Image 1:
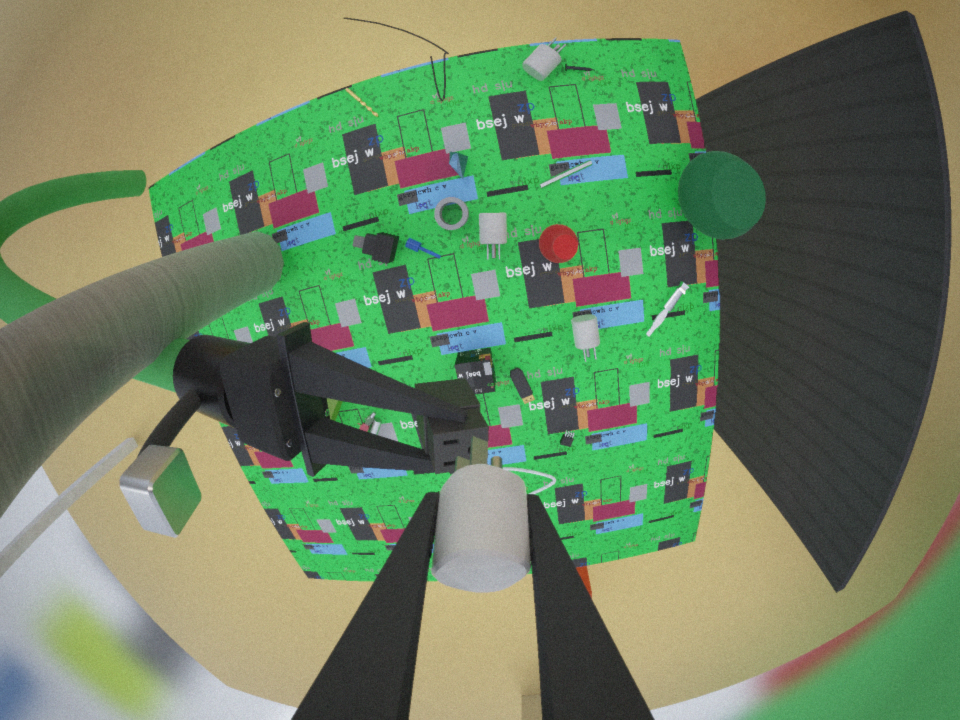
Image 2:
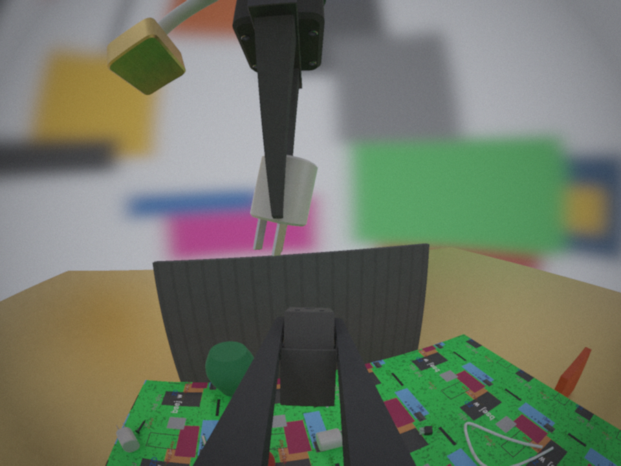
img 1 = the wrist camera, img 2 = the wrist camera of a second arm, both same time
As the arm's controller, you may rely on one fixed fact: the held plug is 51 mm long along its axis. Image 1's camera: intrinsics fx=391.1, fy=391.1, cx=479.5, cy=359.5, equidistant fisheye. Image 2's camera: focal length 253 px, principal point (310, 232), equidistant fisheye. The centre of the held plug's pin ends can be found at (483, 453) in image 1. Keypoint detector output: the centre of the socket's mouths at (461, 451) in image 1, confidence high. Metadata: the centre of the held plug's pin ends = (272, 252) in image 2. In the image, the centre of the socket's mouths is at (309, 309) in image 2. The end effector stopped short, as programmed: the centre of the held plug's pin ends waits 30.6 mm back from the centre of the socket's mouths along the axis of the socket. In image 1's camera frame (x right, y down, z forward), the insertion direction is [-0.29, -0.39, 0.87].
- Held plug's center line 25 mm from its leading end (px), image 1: (481, 507)
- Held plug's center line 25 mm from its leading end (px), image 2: (280, 207)
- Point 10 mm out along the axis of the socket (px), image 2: (310, 290)
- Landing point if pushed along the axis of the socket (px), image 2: (270, 307)
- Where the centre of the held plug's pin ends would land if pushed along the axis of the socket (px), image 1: (463, 413)
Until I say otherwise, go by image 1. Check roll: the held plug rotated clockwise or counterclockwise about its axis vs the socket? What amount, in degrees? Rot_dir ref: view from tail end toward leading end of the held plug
25.9° clockwise
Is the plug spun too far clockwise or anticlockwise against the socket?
clockwise
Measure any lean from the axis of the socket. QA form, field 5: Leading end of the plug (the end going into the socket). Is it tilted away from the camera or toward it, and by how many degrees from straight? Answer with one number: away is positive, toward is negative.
-3.9°
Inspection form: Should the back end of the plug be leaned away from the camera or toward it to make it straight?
The back end should be leaned 3.9° toward the camera.
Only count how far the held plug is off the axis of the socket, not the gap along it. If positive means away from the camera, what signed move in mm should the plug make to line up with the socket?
+20 mm
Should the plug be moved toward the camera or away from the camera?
away from the camera
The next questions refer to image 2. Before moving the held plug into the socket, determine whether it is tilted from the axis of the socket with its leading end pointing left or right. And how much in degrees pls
8.8° left
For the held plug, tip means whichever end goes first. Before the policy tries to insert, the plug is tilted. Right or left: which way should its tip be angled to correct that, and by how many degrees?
Right, 8.8 degrees
